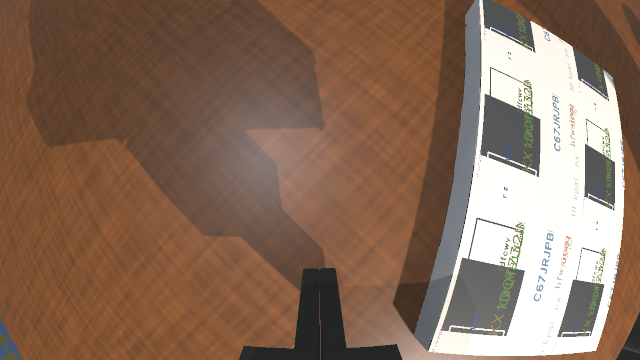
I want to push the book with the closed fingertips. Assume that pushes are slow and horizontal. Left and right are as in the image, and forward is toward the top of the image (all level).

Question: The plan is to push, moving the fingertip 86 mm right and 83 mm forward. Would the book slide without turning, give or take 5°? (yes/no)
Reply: no
